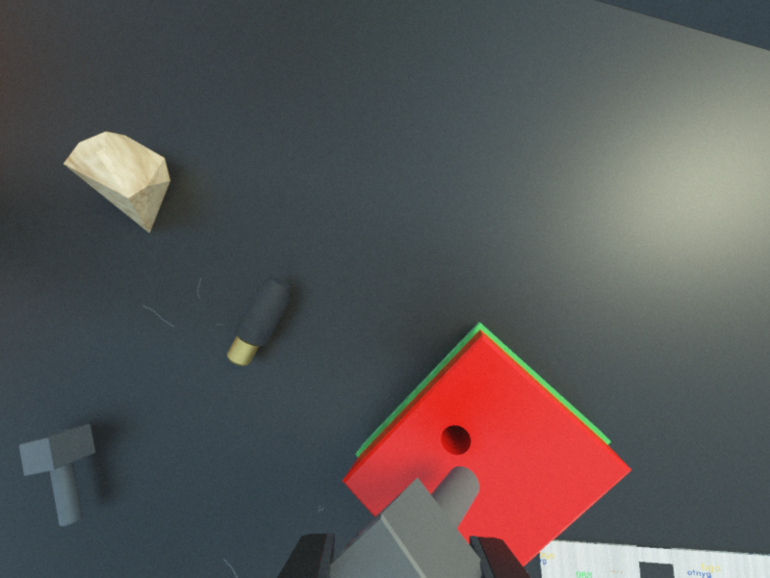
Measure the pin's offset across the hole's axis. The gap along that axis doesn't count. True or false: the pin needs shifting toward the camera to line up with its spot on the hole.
True
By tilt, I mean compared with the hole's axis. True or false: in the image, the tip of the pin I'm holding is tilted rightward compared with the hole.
True
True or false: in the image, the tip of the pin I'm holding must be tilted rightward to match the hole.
False
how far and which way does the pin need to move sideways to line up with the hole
3.3 mm left
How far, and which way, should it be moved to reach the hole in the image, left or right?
3.3 mm left
